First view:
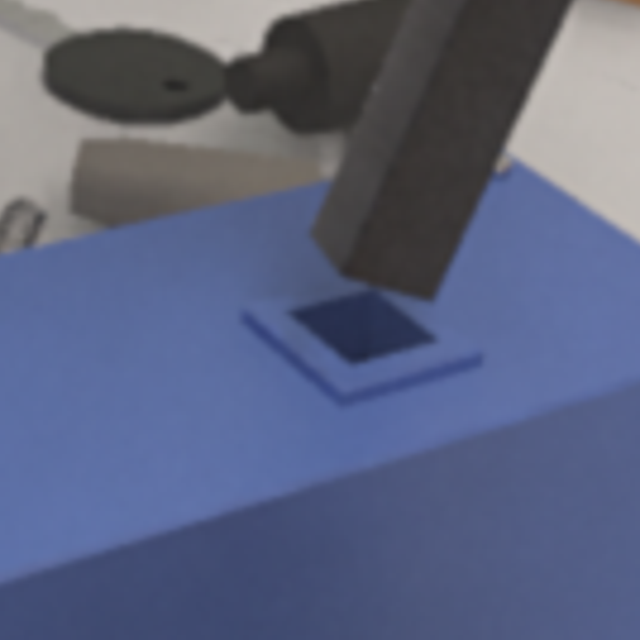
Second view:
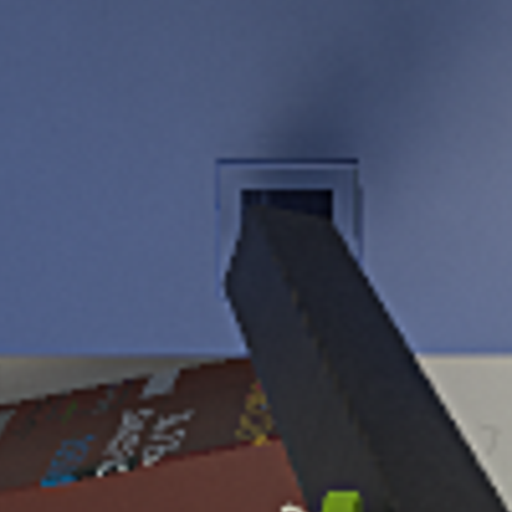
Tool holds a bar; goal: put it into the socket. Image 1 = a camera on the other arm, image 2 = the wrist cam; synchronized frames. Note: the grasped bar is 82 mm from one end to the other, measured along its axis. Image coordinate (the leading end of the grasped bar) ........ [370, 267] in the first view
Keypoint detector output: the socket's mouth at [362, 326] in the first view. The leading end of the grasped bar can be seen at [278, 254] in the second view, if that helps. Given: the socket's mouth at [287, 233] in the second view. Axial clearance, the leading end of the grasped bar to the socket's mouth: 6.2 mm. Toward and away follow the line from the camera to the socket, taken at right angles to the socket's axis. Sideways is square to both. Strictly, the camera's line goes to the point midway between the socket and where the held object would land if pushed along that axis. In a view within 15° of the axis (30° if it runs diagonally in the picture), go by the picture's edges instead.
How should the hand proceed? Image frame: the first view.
Tilt the bar's tail end 16° to the left and 12° nearer to the camera, pivoting on its leading end. Twist it 19° anticlockwise, as seen from its tail end. Then guide it straight in.
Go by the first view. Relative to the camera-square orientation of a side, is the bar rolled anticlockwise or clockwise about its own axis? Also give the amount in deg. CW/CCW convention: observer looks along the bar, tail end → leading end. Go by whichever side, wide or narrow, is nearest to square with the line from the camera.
Anticlockwise, 28°
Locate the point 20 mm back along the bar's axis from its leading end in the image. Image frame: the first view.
[460, 70]
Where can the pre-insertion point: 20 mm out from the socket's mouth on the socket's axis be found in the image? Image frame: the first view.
[391, 132]
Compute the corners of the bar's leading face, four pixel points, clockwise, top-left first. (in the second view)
[249, 202], [335, 220], [307, 304], [220, 289]
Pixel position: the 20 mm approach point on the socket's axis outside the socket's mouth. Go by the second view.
[257, 310]
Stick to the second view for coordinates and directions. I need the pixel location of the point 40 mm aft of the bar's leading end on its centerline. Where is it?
[371, 443]
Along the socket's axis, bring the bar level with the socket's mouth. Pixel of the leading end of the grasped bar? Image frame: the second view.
[287, 232]
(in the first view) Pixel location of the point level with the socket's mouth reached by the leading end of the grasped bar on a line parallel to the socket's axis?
[362, 325]
